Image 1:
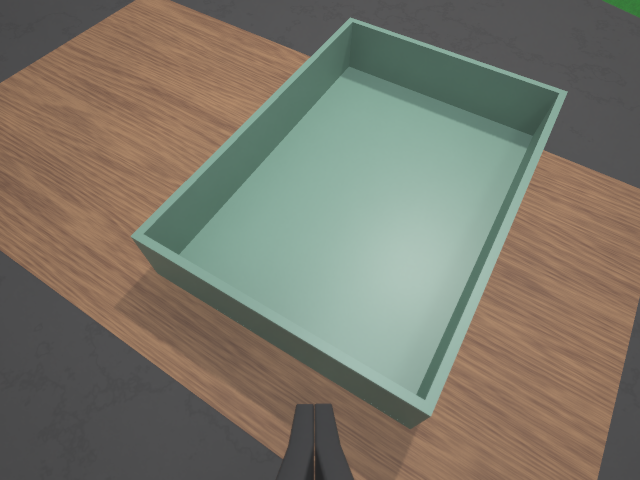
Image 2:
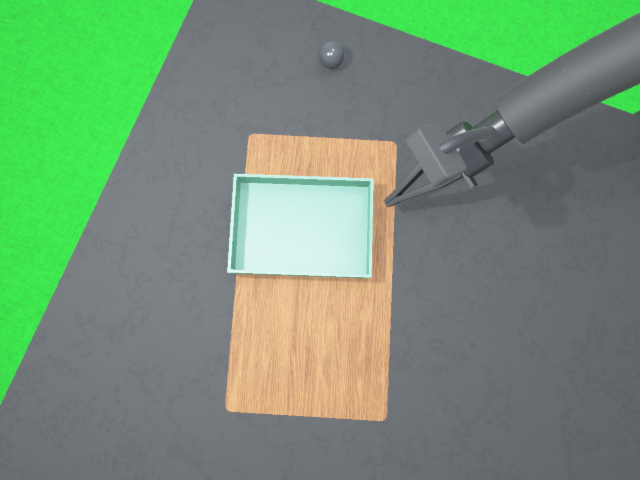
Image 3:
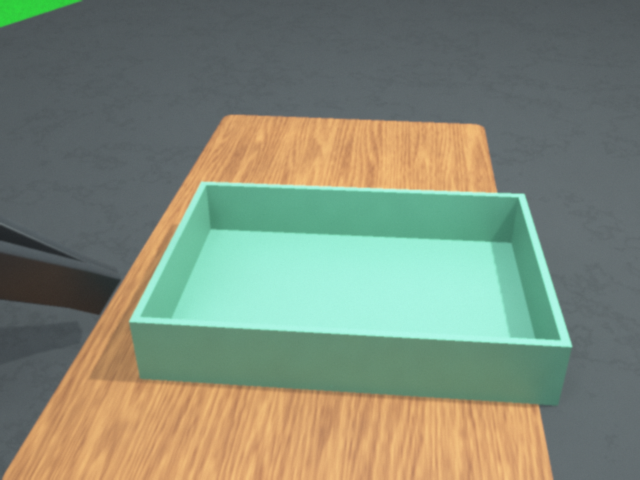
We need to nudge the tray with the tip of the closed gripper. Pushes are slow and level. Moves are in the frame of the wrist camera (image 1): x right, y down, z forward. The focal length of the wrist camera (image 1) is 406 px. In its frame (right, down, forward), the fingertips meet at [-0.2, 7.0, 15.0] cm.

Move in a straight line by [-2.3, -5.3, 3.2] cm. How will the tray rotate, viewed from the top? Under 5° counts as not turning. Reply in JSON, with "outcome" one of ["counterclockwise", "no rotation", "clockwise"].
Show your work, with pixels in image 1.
The push goes from [314, 429] to [263, 278].
In image 1, it goes mostly up.
The center of mass is at [371, 186]. Projected to the push's height, it's at [375, 165].
The push's line passes left of the center of mass.
Pushing up, left of the center of mass, turns it clockwise.
Answer: {"outcome": "clockwise"}
